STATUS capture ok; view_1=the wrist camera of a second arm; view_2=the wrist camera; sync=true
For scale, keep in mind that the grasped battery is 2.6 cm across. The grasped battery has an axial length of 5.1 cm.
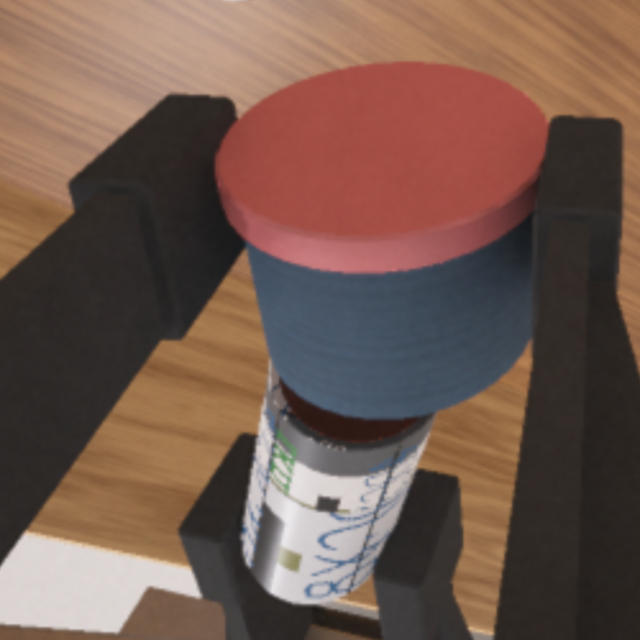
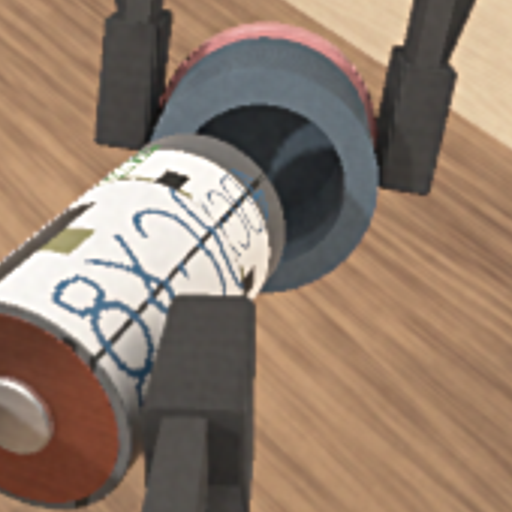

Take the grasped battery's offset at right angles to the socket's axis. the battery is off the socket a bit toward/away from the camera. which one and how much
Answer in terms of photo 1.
away, 3.6 mm

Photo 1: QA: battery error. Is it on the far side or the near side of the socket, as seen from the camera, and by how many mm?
Far side, 3.6 mm

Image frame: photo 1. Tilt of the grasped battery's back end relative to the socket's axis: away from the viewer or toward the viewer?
Away

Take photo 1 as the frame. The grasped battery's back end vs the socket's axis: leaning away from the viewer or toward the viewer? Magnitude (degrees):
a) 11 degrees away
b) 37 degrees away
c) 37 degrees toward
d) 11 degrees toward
a

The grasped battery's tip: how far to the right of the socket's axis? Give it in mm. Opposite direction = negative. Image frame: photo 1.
-7.1

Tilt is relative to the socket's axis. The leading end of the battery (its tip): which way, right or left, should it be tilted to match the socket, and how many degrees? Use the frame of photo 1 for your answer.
Left, 14°

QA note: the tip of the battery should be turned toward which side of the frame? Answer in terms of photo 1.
Left

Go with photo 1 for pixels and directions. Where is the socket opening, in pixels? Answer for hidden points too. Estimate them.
(405, 309)

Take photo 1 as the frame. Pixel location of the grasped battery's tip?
(361, 368)

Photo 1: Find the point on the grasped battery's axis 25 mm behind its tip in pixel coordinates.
(337, 456)

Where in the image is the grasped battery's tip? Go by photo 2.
(200, 219)

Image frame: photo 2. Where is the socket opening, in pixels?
(259, 188)

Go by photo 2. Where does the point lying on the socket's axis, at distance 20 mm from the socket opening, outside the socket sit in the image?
(253, 238)

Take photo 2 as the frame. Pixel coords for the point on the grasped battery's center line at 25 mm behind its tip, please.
(123, 299)

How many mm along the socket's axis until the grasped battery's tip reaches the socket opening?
13.5 mm

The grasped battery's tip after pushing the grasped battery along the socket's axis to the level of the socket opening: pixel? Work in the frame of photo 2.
(208, 186)

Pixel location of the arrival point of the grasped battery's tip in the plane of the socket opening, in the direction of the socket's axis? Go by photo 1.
(351, 300)

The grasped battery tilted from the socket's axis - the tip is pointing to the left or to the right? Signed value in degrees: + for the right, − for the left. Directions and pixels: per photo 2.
16

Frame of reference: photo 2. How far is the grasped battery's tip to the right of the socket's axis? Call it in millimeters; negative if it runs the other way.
-7.9

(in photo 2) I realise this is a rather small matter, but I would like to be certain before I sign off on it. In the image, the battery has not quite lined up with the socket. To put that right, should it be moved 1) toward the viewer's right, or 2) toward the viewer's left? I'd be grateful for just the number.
1
